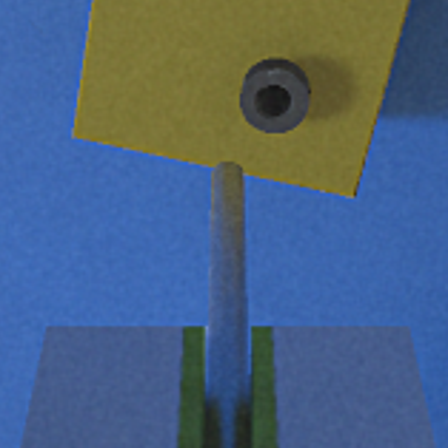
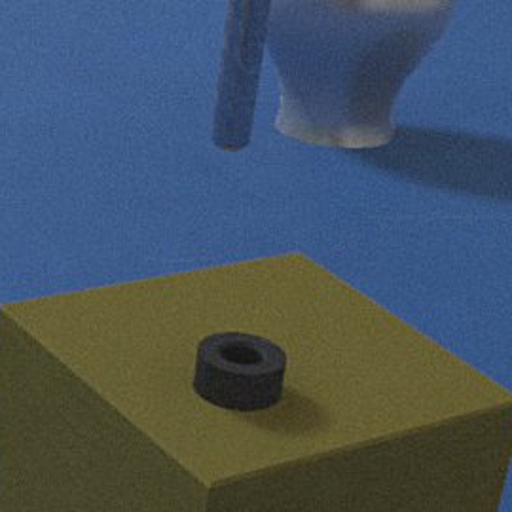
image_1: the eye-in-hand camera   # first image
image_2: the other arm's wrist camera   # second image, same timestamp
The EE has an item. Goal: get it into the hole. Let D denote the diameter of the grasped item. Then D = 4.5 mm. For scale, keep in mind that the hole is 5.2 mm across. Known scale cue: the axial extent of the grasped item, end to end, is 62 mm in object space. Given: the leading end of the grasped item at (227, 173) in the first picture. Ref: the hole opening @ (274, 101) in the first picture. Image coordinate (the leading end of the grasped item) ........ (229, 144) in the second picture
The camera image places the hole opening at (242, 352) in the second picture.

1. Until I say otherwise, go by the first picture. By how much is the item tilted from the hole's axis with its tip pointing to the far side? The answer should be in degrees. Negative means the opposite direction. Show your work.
Tip at (227, 173)
50 mm back along its center line: (227, 413)
If it were straight, that would be at (183, 382)
The difference has a component of 25.1 px to the far side
At about 8.11 px/mm, that's 25.1 / 8.11 = 3.1 mm
Its back end leans asin(3.1 / 50) = 4° that way, so its tip points to the near side
So: -4
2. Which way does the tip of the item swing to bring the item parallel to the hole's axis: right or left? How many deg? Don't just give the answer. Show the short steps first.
Tip at (227, 173)
50 mm back along its center line: (227, 413)
If it were straight, that would be at (183, 382)
The difference has a component of 49.5 px right
At about 9.98 px/mm, that's 49.5 / 9.98 = 5.0 mm
Its back end leans asin(5.0 / 50) = 6° that way, so its tip points left
So: 6° right
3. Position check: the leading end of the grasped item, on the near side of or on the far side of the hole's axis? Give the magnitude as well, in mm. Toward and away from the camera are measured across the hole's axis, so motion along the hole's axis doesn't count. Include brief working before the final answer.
The first picture: tip at (227, 173), hole at (274, 101)
The second picture: tip at (229, 144), hole at (242, 352)
Let g be the gap along the axis, d the offset away from the first picture's camera, and s the offset to the right in the first picture
s ≈ -4.7 mm
In the first picture it looks 10.6 mm out along the axis: 0.37 g + 0.93 d + 0.03 s = 10.6
In the second picture it looks 22.7 mm out along the axis: 0.89 g - 0.3 d - 0.34 s = 22.7
Solving: g = 24.3 mm, d = 1.9 mm
So: 1.9 mm to the far side
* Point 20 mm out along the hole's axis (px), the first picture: (266, 153)
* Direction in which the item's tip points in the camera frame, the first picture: [0.00, -0.52, 0.85]
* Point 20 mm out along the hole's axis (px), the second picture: (264, 193)
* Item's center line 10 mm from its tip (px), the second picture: (241, 59)
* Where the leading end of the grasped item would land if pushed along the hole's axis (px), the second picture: (205, 339)
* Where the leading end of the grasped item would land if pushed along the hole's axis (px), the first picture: (241, 108)
